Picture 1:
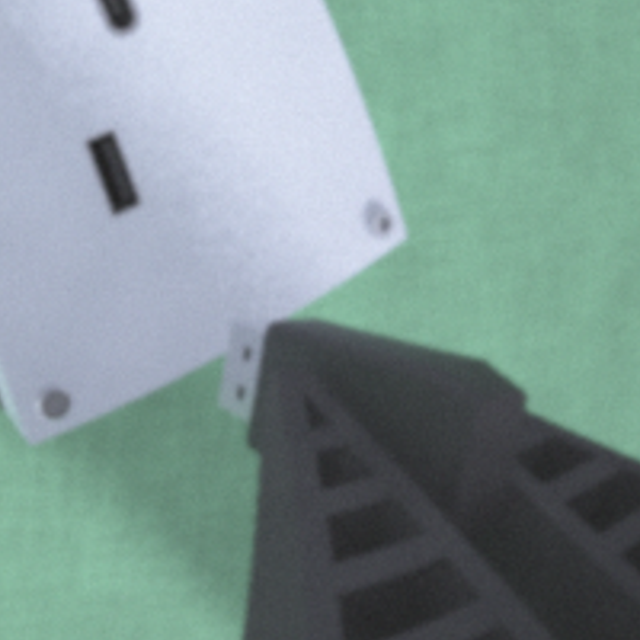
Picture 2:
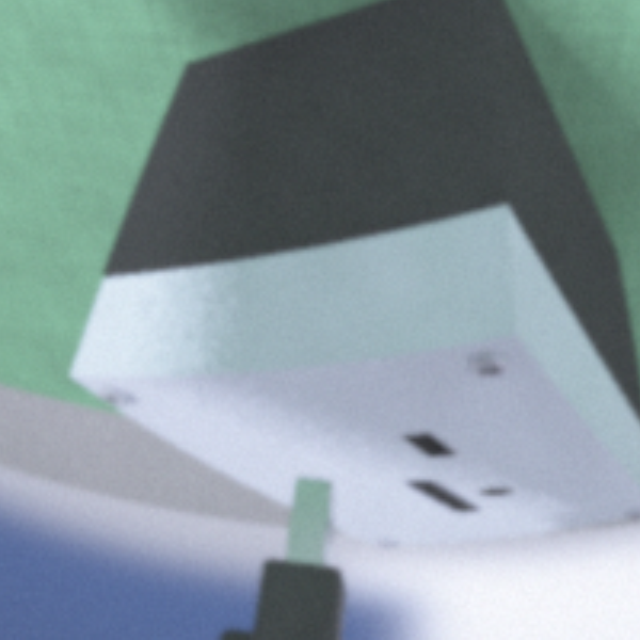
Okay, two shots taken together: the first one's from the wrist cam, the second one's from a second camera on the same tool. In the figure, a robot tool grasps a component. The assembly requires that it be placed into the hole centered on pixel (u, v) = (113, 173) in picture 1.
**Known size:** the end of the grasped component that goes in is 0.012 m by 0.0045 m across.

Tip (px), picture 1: (238, 362)
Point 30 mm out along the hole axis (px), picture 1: (197, 161)
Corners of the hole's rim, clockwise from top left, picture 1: (85, 141), (113, 129), (140, 203), (113, 216)
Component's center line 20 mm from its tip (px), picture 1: (319, 399)
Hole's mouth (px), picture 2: (429, 445)
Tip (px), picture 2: (317, 491)
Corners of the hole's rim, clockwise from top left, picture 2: (400, 436), (428, 433), (457, 454), (431, 457)
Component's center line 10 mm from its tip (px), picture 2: (309, 560)
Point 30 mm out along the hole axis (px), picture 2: (427, 610)
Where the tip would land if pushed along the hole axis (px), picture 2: (329, 380)
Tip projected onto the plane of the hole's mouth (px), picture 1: (187, 342)
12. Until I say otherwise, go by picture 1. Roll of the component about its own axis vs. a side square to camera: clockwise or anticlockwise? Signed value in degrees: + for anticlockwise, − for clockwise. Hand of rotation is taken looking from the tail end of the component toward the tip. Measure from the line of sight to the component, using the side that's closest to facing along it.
23
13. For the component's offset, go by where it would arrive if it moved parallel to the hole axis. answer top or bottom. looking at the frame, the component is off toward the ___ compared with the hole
bottom
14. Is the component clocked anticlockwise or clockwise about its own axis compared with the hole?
Clockwise
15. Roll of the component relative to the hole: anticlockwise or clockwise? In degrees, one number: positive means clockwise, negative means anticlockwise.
26
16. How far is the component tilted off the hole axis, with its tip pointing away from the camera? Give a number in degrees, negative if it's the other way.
-1
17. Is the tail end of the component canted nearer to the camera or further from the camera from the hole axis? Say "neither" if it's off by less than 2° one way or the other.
neither
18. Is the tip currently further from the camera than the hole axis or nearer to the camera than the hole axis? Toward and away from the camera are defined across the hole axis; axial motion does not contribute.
Further
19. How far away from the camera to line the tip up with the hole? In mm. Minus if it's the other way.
-19
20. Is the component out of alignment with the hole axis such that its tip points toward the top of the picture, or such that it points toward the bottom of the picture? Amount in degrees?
2° up
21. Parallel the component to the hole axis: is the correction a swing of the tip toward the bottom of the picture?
Yes
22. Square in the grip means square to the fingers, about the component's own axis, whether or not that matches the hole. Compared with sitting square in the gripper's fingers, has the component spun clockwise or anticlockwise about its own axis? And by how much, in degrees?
4° clockwise
